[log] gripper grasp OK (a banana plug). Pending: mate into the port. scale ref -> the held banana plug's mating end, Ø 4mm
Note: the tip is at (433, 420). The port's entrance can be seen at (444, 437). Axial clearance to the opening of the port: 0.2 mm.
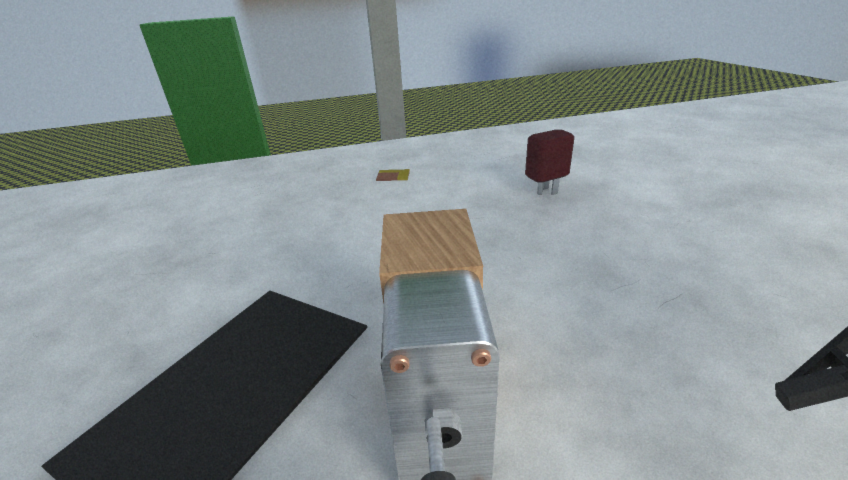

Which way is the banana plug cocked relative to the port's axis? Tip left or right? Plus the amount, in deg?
0°

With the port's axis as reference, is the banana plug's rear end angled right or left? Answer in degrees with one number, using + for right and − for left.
0

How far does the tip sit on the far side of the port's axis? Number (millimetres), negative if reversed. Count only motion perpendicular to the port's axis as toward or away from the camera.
-9.3

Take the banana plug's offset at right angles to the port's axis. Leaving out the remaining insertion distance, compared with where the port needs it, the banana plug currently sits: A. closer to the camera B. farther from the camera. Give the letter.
A
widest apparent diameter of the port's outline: 16 px
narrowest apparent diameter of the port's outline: 9 px
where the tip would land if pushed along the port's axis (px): (433, 419)
